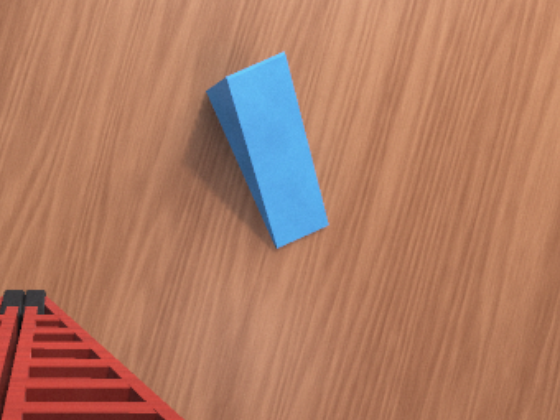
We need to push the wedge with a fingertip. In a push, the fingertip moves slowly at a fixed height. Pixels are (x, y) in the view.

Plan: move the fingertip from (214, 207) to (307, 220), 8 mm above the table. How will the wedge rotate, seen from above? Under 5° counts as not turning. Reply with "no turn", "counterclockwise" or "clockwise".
counterclockwise
